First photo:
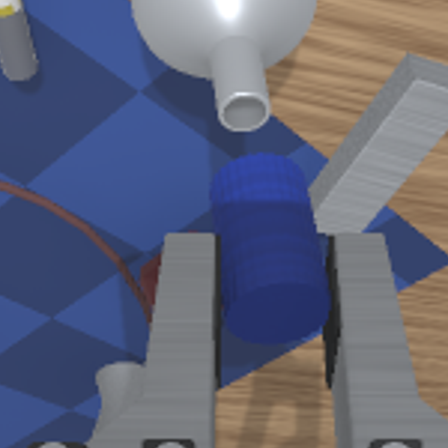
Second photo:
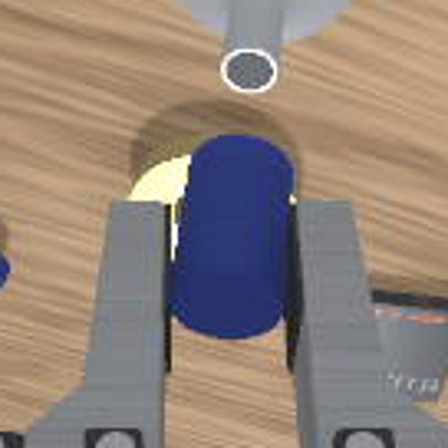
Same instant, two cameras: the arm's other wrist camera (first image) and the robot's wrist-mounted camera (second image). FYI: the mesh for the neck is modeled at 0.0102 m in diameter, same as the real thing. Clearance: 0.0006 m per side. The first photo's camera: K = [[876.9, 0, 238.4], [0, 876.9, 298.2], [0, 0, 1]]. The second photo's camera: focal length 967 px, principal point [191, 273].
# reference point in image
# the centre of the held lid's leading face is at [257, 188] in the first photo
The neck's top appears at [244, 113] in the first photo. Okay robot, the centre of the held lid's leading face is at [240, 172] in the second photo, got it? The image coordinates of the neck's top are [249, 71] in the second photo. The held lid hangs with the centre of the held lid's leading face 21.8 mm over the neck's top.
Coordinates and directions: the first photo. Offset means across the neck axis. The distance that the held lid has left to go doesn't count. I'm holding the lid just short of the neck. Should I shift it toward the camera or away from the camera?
I should shift it away from the camera.
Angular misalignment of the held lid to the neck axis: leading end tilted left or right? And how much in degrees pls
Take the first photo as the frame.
0°
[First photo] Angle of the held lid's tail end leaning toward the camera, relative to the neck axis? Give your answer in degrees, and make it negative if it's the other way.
1
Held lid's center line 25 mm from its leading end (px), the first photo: [277, 304]
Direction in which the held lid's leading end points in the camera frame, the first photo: [-0.11, -0.80, 0.58]
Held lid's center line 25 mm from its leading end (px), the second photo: [226, 296]
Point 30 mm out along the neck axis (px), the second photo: [234, 197]
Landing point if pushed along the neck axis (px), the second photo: [250, 83]
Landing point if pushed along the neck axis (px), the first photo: [242, 102]
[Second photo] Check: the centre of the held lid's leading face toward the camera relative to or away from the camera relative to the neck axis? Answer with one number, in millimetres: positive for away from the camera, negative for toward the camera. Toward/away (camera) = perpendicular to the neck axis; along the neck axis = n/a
3
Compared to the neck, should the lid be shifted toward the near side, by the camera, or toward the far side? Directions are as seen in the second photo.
Toward the near side, 3 mm.
